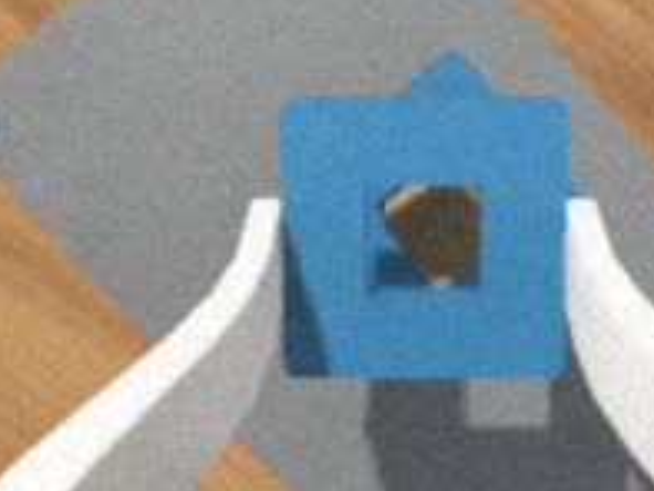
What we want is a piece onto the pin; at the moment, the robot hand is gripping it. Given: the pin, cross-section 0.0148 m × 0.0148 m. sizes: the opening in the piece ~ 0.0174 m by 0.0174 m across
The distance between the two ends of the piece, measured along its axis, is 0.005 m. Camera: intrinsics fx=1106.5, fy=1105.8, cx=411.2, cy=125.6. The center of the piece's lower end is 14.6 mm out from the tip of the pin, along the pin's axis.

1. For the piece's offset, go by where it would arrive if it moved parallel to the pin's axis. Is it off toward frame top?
Yes

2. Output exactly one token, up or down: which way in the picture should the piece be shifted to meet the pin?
down

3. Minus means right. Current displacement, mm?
3.6 mm

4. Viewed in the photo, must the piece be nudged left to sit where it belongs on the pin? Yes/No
No

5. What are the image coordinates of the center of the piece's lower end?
(423, 233)

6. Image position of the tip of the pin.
(444, 232)

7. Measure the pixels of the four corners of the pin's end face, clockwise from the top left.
(382, 227), (449, 172), (505, 237), (439, 291)

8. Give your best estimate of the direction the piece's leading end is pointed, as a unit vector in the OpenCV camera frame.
[0.00, -0.14, 0.99]

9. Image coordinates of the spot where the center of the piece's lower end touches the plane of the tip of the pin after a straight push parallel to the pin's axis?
(422, 213)

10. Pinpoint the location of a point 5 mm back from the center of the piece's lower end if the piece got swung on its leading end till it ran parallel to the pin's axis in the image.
(423, 241)
